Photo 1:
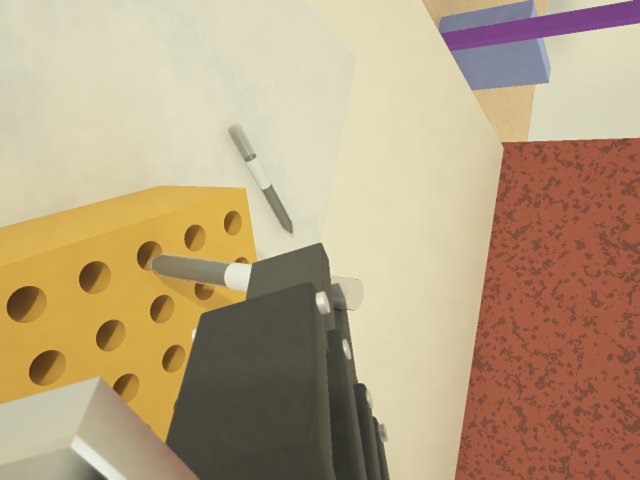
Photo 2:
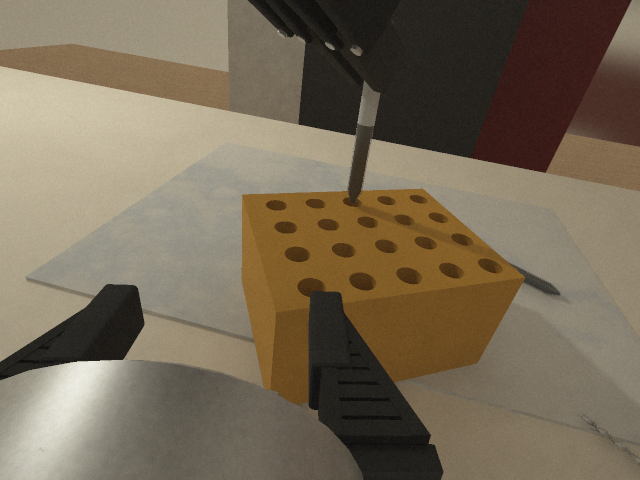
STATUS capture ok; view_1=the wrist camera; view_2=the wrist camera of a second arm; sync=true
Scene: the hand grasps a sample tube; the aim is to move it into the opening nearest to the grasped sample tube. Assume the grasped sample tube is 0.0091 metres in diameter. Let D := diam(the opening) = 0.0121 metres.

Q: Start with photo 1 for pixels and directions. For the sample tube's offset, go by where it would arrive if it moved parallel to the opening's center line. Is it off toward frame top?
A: No
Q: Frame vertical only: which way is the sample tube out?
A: Toward the bottom
